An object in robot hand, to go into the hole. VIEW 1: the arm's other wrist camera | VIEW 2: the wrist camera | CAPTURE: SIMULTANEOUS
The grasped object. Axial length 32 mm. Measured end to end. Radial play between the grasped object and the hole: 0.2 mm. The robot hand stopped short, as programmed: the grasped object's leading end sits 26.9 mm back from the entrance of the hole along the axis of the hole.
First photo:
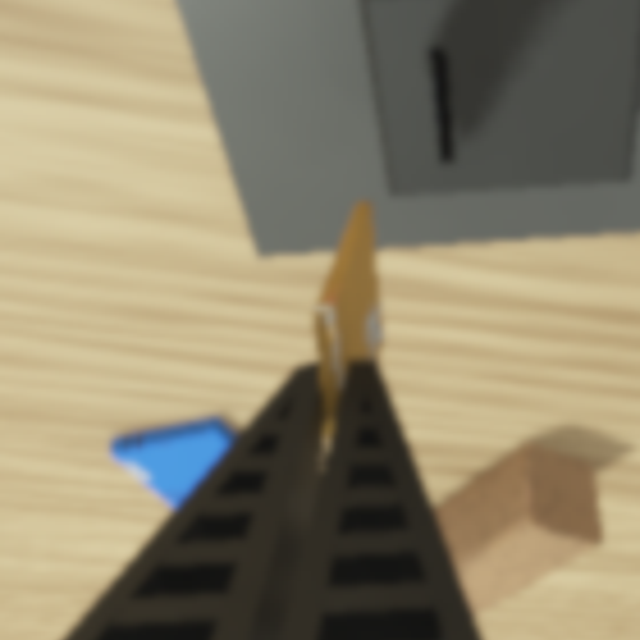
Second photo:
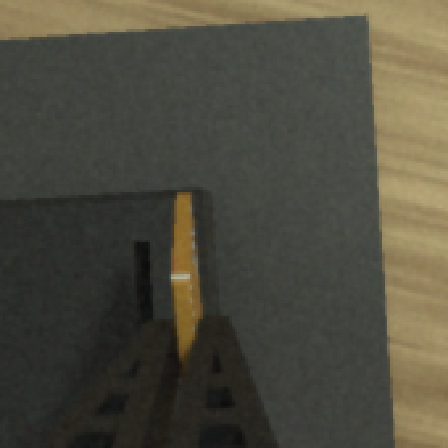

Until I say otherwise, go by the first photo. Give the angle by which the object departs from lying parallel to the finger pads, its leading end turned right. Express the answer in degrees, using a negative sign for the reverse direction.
6
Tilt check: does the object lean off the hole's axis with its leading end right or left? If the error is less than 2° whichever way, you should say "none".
right
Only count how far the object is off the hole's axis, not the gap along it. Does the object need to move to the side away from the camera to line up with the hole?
No
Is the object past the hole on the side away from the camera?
Yes
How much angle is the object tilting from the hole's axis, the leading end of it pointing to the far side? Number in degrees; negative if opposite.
21
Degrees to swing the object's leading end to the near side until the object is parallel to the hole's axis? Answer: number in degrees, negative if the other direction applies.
21
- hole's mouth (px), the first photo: [443, 109]
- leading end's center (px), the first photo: [371, 272]
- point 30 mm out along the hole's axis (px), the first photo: [448, 250]
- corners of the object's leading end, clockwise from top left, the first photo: [357, 200], [371, 200], [384, 339], [371, 339]
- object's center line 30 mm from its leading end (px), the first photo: [333, 388]
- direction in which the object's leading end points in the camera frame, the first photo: [0.09, -0.49, 0.87]
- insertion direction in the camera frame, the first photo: [-0.03, -0.77, 0.63]
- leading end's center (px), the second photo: [190, 269]
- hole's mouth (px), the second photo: [145, 312]
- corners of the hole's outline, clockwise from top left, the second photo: [133, 243], [148, 242], [156, 382], [142, 383]
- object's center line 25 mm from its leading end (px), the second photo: [189, 345]
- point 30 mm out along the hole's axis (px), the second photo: [108, 326]
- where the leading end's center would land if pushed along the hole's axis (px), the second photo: [211, 264]
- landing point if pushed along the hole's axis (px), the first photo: [374, 148]
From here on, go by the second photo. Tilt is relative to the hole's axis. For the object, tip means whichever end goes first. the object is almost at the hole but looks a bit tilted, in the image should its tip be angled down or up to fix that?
its tip should be angled down.
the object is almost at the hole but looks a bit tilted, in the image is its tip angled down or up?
its tip is angled up.
